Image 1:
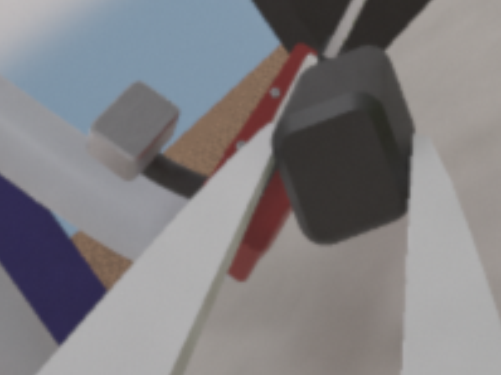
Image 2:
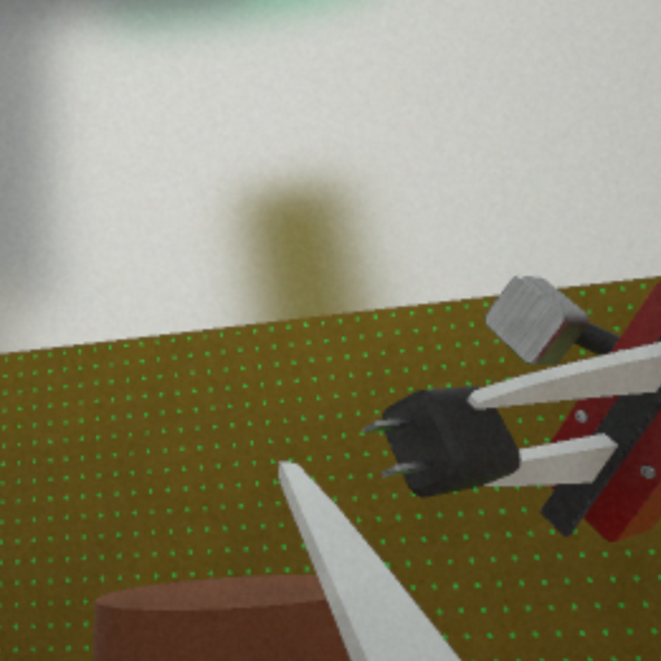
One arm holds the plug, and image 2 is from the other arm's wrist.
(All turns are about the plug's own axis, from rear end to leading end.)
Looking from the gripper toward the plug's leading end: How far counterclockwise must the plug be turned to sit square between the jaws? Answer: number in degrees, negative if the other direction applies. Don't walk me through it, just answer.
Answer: -24.6
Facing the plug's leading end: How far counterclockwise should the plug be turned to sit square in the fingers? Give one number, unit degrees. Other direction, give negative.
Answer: 24.6
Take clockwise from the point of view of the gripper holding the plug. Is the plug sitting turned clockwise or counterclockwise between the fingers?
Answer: counterclockwise
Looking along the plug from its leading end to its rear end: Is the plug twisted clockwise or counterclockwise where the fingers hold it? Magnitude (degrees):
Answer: clockwise, 24.6 degrees
